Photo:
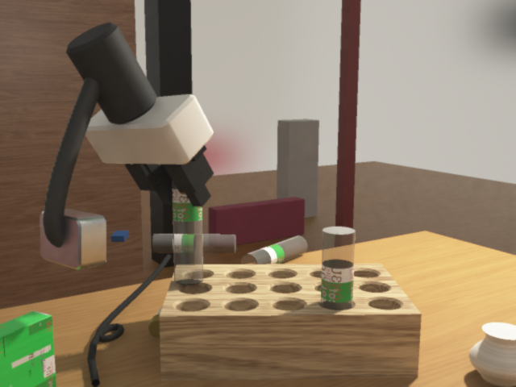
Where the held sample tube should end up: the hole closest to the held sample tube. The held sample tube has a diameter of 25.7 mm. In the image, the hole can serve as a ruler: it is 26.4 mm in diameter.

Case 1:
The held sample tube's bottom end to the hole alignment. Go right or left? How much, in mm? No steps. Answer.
Right, 5.2 mm
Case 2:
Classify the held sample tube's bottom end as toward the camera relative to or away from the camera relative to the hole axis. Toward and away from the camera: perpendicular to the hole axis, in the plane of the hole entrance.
Away
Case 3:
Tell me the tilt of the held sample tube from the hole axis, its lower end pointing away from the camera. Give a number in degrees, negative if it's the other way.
-6.5
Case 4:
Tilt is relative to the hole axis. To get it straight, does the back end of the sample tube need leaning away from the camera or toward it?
Toward the camera
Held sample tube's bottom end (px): (188, 281)
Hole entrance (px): (195, 288)
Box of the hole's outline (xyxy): [179, 283, 210, 293]
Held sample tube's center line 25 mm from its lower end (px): (188, 254)
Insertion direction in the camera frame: [0.00, 0.98, 0.18]
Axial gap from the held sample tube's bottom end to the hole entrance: 1.5 mm
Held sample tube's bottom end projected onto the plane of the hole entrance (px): (188, 283)
